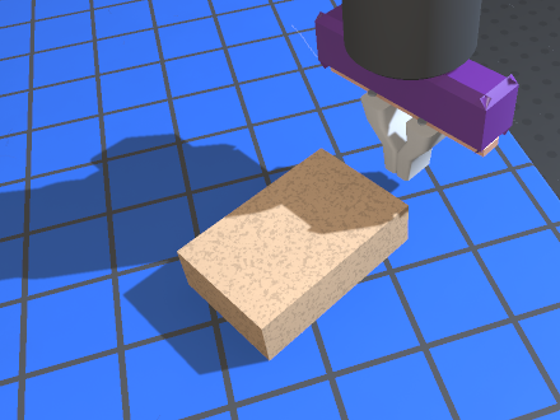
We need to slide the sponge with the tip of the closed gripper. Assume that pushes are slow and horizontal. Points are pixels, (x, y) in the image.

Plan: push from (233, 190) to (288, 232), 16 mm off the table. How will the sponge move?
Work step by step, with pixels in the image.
In the image, it goes mostly right.
The center of mass is at (297, 245).
The push's line passes through the center of mass.
Pushing right, through the center of mass, slides it with almost no turn.
Answer: It slides along with almost no turn.
